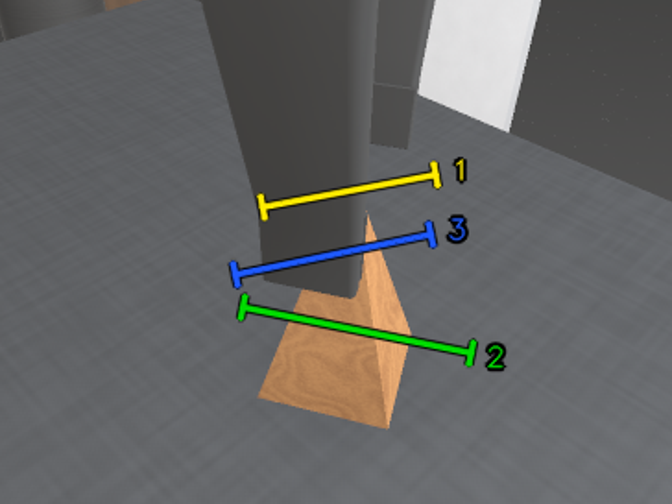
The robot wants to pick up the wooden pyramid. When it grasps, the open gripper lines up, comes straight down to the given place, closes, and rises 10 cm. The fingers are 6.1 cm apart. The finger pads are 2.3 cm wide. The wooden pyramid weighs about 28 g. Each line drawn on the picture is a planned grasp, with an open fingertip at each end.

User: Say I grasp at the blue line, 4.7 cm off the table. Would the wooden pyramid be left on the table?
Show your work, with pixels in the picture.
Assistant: Open fingertips: (235, 274) and (430, 234)
Way in: clear.
The fingers overlap it by 2.4 cm from their tips.
Width at the pads: 2.1 cm
Once gripped, the pads press on it about 20° from head-on.
Weight: about 28 g
Center of mass: (340, 324), 0.0 cm horizontally from the middle of where it's gripped
The pads can hold that.
Answer: No
